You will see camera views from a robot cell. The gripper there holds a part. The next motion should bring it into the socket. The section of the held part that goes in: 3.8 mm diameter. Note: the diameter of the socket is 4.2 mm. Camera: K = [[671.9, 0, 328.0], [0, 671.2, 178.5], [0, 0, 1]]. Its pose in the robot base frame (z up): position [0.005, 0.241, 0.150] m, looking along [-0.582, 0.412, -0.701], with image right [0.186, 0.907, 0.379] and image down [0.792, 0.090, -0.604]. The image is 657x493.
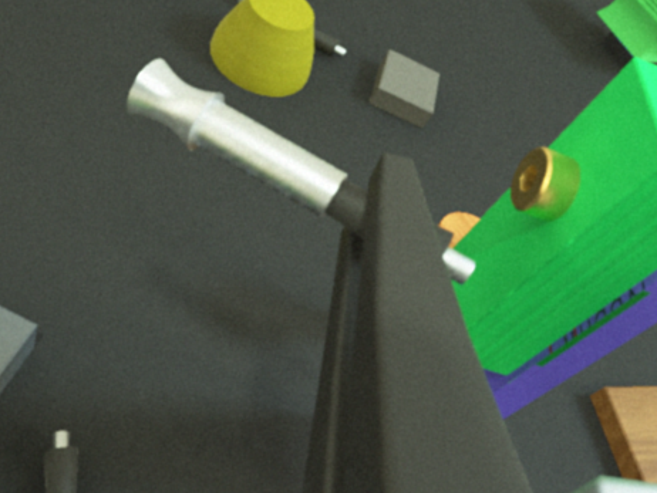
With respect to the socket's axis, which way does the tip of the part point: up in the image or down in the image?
down
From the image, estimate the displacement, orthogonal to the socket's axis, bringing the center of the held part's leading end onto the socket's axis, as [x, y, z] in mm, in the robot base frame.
[-18.0, 5.8, 4.3]
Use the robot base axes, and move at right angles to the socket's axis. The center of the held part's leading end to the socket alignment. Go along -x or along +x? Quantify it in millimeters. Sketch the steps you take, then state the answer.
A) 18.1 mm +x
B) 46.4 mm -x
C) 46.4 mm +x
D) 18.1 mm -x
Move down in the image ≈ -16.3 mm, along [0.67, -0.21, -0.71]
Move farther from the camera ≈ 10.5 mm, along [-0.68, 0.22, -0.70]
x: -16.3 × 0.67 + 10.5 × -0.68 = -18.1 mm
Final answer: D
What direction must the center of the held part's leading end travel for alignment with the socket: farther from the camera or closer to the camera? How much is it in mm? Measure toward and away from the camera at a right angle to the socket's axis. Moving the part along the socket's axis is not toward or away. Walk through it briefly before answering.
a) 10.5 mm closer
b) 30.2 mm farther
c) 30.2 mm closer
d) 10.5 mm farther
Tip at (468, 273), socket at (528, 178)
Gap along the axis ≈ 9.1 mm
Pushed straight in, it lands at (524, 292)
Its miss has a component of 35.9 px closer to the camera
Scale that way ≈ 3.41 px/mm
Offset = 35.9 / 3.41 = 10.5 mm
Final answer: d
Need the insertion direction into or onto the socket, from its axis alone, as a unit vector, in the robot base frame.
[0.31, 0.95, 0.00]
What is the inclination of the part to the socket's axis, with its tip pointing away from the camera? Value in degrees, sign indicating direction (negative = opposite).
-19
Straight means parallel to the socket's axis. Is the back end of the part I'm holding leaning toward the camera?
No.
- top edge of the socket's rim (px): (533, 165)
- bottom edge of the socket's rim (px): (523, 190)
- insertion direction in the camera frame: [0.92, 0.33, 0.21]
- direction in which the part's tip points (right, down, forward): [0.86, 0.50, -0.11]
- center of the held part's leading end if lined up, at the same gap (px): (478, 158)
